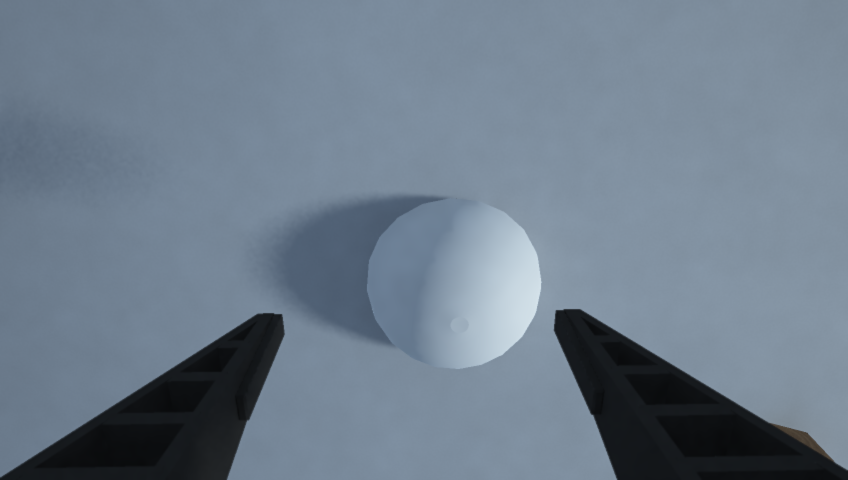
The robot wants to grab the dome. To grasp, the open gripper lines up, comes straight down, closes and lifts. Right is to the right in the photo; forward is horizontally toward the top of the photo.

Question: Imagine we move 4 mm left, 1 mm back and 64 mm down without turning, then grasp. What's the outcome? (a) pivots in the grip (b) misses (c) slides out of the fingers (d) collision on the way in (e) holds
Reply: d

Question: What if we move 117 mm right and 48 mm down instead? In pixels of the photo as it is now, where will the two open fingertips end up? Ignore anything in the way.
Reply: (639, 252) and (845, 250)

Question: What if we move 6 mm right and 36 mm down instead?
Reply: (326, 269) and (548, 266)

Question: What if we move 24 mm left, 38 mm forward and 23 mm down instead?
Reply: (206, 169) and (464, 166)

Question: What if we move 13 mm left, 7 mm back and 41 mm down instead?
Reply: (274, 279) and (488, 276)

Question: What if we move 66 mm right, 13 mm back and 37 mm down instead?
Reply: (499, 299) and (713, 296)

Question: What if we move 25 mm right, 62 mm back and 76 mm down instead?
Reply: (391, 356) and (557, 353)
